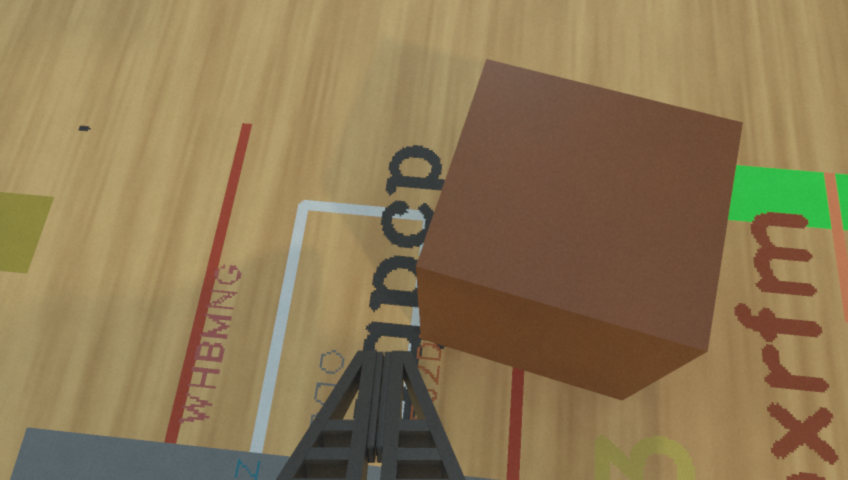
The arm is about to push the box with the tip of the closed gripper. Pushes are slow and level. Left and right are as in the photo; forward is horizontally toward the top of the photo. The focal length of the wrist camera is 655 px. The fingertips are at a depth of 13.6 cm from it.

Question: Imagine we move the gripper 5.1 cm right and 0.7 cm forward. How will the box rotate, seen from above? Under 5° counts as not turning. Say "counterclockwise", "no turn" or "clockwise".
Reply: counterclockwise

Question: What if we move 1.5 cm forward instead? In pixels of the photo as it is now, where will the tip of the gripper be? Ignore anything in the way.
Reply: (386, 288)

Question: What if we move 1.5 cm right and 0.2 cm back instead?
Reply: (456, 366)
